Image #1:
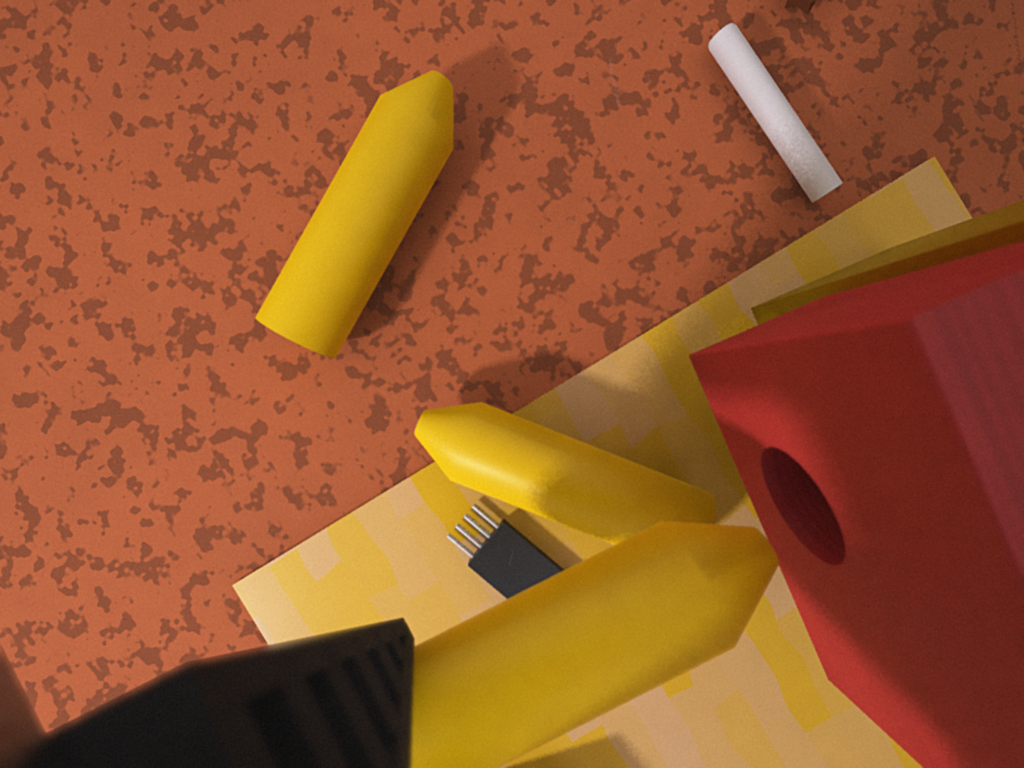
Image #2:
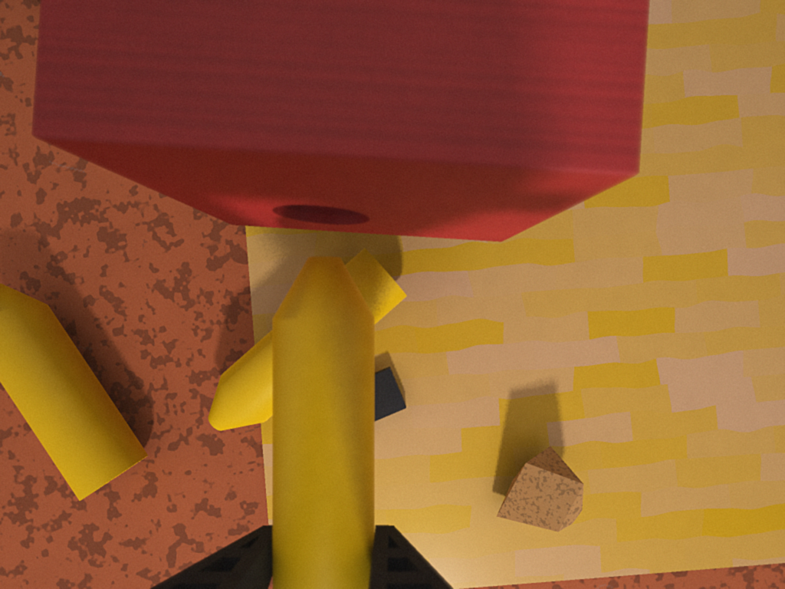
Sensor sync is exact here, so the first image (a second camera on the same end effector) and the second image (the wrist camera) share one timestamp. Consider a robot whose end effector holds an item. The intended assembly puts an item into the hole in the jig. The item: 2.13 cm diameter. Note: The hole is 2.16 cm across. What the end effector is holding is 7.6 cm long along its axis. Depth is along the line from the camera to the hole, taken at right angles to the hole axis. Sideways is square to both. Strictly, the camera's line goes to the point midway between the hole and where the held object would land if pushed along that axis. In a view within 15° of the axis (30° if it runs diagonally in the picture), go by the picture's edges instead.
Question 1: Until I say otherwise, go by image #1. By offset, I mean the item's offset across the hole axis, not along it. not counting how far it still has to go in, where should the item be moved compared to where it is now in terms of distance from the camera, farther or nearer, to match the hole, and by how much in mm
farther, 4 mm
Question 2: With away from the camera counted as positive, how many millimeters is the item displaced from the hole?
-4 mm
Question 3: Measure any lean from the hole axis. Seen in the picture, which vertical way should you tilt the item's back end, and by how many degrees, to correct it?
Up, 3°
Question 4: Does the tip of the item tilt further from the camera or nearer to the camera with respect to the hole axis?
nearer
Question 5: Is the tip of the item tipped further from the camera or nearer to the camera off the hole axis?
nearer
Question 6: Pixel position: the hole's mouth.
(799, 504)
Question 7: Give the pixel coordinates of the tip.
(765, 546)
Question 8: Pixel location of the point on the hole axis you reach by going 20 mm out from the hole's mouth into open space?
(693, 550)
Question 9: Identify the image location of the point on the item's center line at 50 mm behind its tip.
(492, 684)
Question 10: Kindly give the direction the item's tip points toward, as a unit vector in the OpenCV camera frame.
[0.89, -0.45, 0.00]
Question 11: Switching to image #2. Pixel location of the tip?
(324, 257)
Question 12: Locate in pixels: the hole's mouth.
(322, 215)
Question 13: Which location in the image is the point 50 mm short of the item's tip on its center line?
(324, 492)
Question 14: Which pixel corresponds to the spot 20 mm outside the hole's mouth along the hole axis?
(316, 304)
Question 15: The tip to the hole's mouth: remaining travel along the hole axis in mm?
10 mm
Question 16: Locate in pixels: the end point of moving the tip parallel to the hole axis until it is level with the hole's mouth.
(327, 211)
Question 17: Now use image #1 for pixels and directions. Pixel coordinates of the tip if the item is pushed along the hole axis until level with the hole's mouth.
(820, 522)
